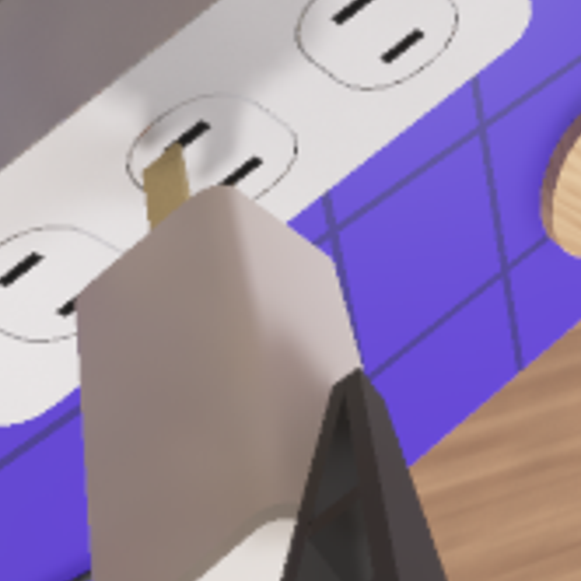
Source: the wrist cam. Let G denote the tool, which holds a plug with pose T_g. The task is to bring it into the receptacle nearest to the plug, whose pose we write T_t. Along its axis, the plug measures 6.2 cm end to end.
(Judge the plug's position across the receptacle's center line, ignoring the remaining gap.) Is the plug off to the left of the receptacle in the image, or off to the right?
It's off to the left.
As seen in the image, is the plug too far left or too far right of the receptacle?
Too far left
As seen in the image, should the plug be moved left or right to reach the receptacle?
Right
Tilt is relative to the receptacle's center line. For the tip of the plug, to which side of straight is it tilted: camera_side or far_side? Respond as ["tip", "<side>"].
["tip", "far_side"]
